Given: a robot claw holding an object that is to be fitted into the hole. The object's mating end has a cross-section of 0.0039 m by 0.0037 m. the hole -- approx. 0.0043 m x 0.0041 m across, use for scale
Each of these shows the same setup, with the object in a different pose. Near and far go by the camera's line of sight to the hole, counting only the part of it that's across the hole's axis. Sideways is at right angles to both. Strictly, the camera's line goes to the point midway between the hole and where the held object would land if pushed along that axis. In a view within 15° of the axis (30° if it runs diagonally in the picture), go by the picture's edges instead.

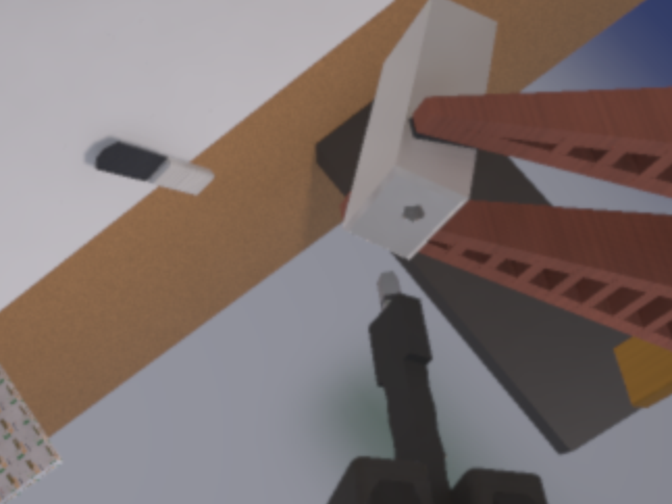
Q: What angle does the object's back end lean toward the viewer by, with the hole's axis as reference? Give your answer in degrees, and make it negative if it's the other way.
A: 2
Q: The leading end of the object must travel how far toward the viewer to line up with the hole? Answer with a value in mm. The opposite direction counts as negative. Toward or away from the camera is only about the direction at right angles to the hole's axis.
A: 5.2
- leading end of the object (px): (387,277)

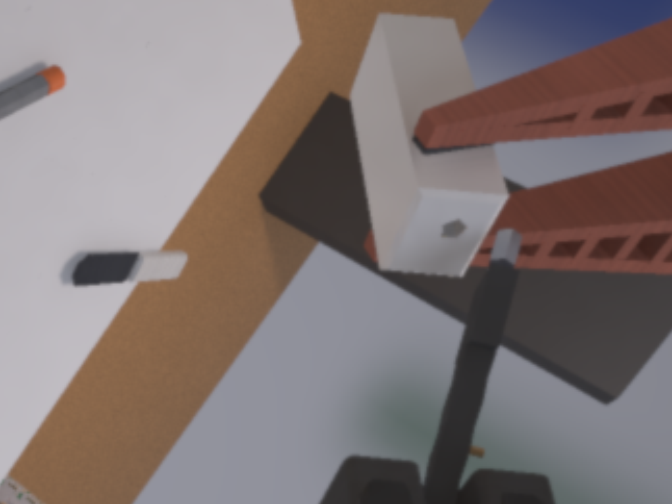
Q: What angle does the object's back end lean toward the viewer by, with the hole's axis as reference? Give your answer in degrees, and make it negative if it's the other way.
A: -9
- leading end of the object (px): (509,234)
